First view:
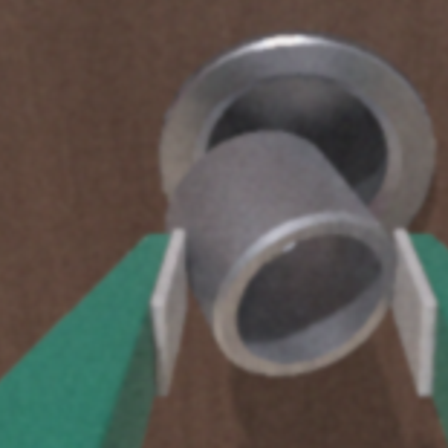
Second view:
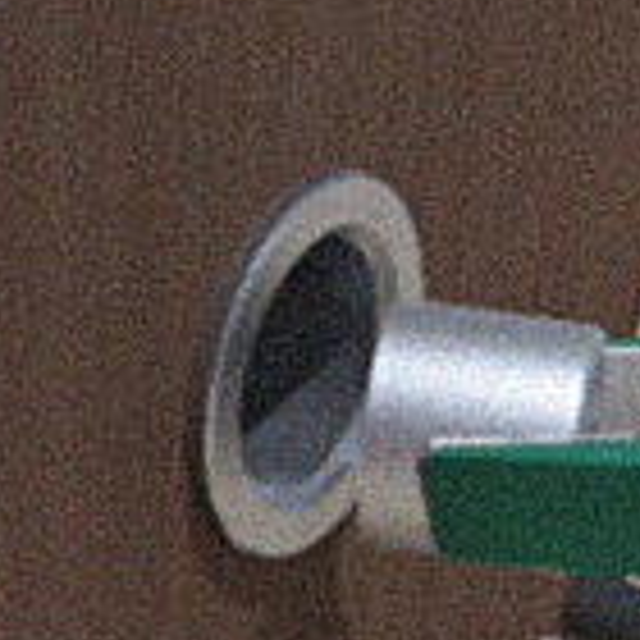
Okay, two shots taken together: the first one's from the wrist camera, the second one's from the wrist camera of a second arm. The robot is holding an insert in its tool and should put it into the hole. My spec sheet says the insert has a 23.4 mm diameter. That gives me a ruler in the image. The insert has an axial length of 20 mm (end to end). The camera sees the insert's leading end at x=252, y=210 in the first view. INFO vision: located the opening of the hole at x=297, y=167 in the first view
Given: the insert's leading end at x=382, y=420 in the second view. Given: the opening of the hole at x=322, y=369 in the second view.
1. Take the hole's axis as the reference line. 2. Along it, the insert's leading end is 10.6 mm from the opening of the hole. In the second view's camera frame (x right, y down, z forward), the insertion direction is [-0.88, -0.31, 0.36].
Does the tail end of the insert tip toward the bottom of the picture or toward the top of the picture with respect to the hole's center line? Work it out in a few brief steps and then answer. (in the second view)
Leading end at x=382, y=420
10 mm back along its center line: x=486, y=436
If it were straight, that would be at x=473, y=450
The difference has a component of 16.7 px toward the top of the picture
At about 10.69 px/mm, that's 16.7 / 10.69 = 1.6 mm
Its tail end leans asin(1.6 / 10) = 9° that way, so its leading end points toward the bottom of the picture
So: up

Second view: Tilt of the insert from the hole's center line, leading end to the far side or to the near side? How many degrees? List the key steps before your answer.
If it were straight, the insert would be seen about 63° from end-on
It's seen about 83° from end-on
Its tail end leans 83 - 63 = 20° to the far side, so its leading end points to the near side
So: near side, 20°

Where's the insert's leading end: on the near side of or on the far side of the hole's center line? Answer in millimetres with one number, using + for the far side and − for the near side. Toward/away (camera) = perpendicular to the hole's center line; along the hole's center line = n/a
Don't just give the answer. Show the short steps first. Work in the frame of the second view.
The second view: leading end at x=382, y=420, hole at x=322, y=369
The first view: leading end at x=252, y=210, hole at x=297, y=167
Let g be the gap along the axis, d the offset away from the second view's camera, and s the offset downward in the second view
s ≈ 2.9 mm
In the second view it looks 6.8 mm out along the axis: 0.88 g + 0.47 d = 6.8
In the first view it looks -6.1 mm across the axis (right is positive): 0.86 d - 0.51 s = -6.1
Solving: g = 10.6 mm, d = -5.4 mm
So: -5.4
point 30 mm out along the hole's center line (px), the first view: x=302, y=305
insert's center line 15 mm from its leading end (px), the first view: x=296, y=277
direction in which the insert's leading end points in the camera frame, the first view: [-0.36, -0.53, 0.76]
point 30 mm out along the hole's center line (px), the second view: x=593, y=455
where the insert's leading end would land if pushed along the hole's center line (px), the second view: x=287, y=390
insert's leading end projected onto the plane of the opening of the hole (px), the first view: x=253, y=168

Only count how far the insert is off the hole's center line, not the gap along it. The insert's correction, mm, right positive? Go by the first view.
6.1 mm
